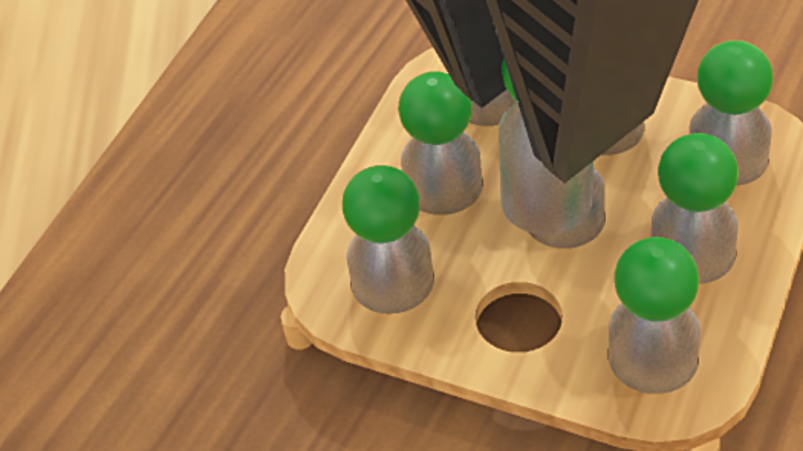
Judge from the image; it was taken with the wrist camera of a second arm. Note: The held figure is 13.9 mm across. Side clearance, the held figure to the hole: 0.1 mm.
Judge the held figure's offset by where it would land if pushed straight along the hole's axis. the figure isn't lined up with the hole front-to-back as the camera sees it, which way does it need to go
forward, toward the camera
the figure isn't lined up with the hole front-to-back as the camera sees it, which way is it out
back, away from the camera
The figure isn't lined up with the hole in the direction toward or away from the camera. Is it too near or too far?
Too far
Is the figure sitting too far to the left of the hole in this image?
No
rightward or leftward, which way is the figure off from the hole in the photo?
rightward
